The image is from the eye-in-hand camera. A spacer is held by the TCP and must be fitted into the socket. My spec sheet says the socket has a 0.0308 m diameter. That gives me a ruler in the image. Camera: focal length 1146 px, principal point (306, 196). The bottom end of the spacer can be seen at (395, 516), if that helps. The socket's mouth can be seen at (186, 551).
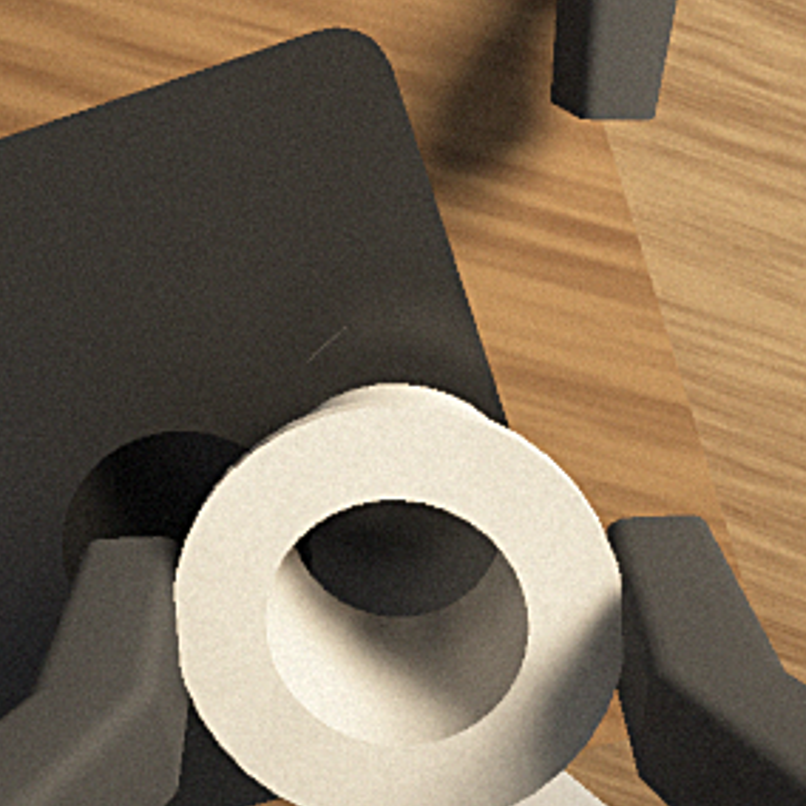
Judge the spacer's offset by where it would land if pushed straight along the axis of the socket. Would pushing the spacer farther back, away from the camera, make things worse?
No

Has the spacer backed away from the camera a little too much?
No

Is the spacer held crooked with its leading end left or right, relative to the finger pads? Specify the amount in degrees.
1.6° right

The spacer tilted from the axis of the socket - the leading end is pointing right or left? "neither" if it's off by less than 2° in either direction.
neither

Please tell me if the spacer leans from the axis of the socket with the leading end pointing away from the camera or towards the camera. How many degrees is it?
0.2° towards
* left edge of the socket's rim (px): (63, 528)
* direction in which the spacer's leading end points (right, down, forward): [0.07, -0.14, 0.99]
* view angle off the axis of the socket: 26.8°

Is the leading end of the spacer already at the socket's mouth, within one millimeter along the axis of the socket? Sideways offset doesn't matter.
no
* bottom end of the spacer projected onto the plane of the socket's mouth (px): (394, 483)
